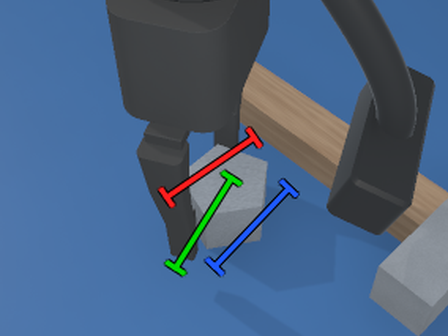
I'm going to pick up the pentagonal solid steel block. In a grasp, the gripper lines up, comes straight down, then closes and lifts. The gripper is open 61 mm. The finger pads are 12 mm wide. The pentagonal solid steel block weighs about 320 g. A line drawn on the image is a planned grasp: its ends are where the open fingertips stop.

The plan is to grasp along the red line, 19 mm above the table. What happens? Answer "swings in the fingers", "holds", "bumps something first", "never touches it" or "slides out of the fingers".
holds
